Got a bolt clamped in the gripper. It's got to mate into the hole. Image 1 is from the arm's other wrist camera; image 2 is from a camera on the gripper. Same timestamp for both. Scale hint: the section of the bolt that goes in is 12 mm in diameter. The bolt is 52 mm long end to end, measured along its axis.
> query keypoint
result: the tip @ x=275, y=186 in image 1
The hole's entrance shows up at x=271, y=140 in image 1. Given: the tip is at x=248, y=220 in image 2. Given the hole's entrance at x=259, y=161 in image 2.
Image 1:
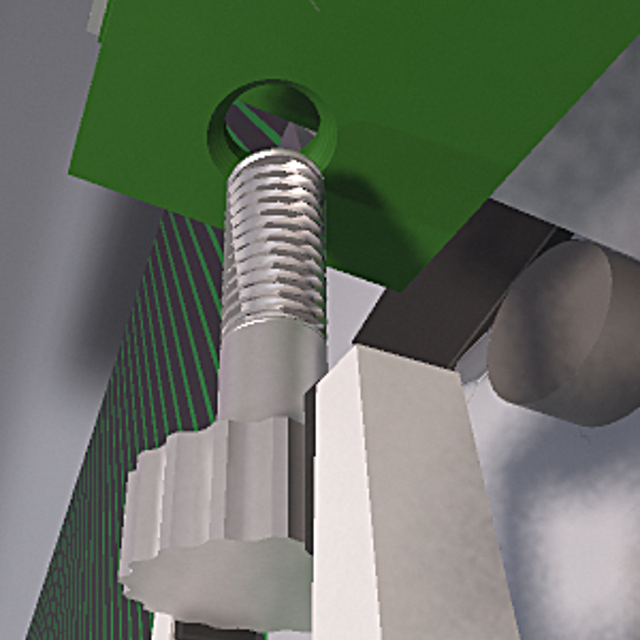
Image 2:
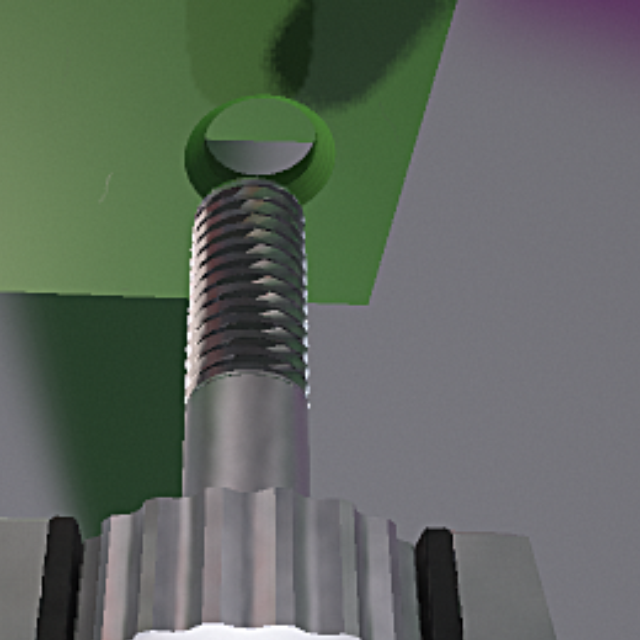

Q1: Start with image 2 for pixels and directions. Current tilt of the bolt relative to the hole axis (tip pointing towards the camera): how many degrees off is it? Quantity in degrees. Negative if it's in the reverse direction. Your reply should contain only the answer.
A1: -3
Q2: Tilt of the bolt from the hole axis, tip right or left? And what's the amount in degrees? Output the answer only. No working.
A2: Left, 1°
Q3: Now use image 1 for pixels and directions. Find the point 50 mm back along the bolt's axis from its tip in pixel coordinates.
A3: x=270, y=576
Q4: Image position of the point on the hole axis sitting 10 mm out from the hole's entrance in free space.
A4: x=267, y=196
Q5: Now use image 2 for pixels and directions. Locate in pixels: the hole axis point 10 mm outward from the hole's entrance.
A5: x=256, y=232
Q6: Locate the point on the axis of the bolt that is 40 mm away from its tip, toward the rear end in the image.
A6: x=245, y=560
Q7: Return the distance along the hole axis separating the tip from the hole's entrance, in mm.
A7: 8.9 mm
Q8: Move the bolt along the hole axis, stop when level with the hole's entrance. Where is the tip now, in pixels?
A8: x=251, y=156
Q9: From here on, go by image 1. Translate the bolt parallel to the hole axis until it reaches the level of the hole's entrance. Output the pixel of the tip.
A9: x=278, y=136
